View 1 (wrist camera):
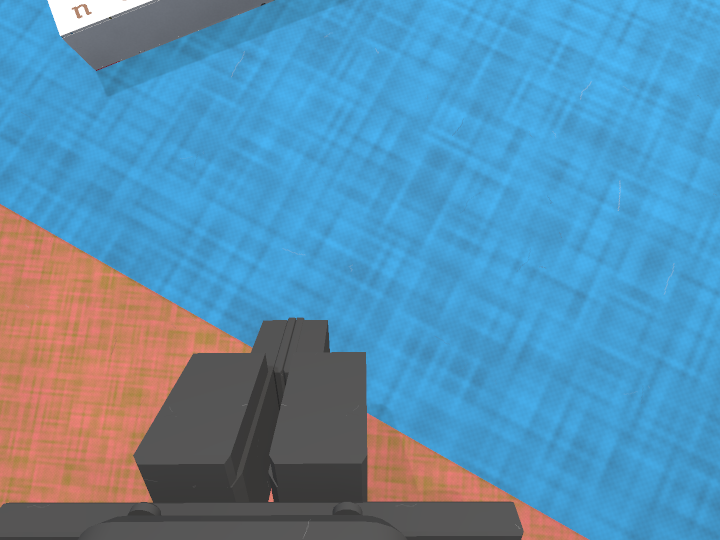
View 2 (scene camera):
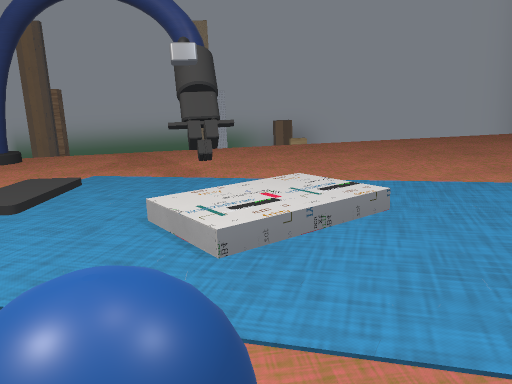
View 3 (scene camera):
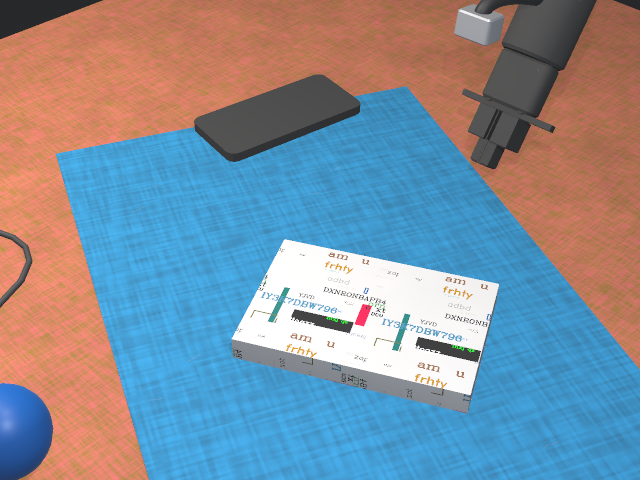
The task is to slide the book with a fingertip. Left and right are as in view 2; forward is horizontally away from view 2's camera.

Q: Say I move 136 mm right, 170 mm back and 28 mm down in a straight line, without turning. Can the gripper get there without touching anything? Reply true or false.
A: false
